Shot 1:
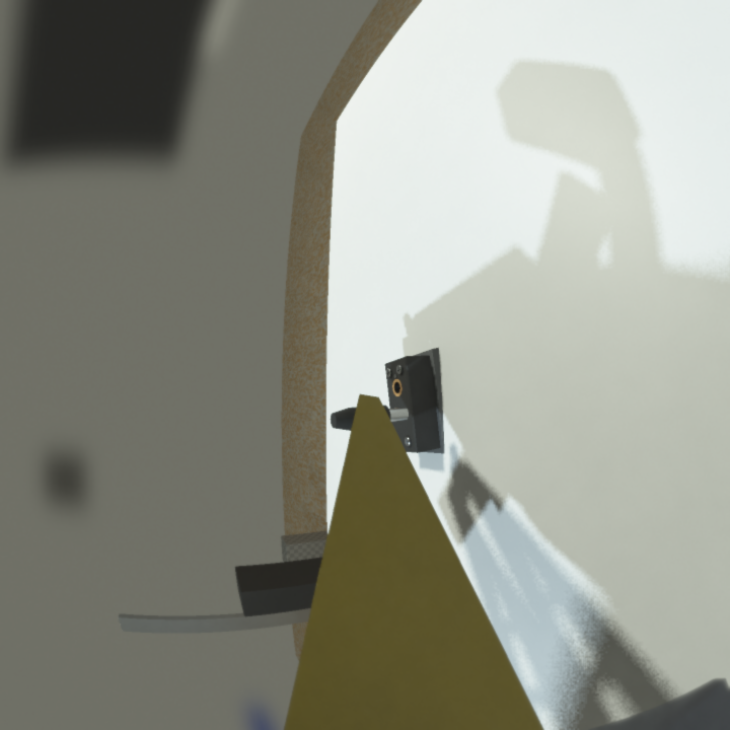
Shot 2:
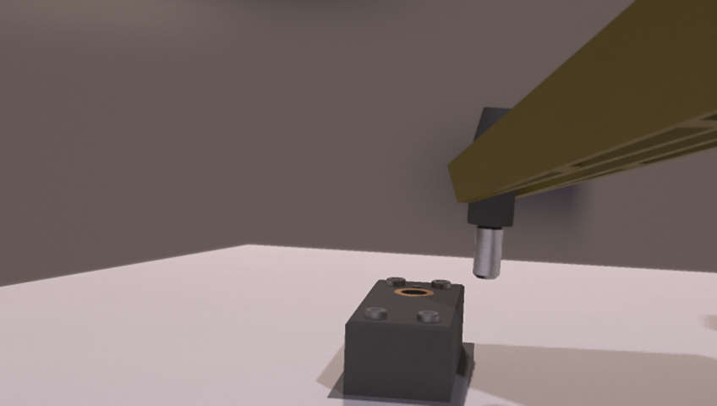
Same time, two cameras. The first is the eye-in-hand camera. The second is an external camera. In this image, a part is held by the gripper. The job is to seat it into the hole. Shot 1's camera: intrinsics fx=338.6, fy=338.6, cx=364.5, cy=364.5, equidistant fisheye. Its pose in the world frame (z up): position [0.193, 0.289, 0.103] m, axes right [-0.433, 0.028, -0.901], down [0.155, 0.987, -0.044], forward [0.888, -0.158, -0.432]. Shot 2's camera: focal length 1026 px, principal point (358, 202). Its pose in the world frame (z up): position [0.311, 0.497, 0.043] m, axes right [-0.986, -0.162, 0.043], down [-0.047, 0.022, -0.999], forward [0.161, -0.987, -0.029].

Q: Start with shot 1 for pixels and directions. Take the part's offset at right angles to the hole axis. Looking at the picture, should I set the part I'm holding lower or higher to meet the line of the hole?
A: higher
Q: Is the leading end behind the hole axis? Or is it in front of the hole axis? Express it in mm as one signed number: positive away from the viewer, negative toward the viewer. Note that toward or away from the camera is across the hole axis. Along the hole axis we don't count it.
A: -15.9
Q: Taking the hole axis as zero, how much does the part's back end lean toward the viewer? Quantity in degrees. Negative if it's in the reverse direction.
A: 2
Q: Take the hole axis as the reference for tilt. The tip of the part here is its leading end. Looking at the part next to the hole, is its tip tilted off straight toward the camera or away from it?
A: Its tip is tilted off away from the camera.
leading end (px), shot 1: (406, 413)
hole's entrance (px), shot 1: (397, 387)
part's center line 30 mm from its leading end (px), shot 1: (343, 419)
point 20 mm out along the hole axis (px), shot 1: (360, 390)
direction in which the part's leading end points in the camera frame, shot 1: [0.88, -0.01, 0.47]
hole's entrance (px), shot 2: (414, 292)
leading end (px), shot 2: (485, 277)
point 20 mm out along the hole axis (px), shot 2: (417, 201)
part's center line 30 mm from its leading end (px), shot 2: (497, 129)
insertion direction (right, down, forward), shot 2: [-0.03, 0.99, 0.11]
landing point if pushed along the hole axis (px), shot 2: (484, 308)
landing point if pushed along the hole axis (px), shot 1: (418, 411)
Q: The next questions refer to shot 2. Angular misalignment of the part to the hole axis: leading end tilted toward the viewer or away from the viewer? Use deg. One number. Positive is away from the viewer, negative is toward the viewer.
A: -1
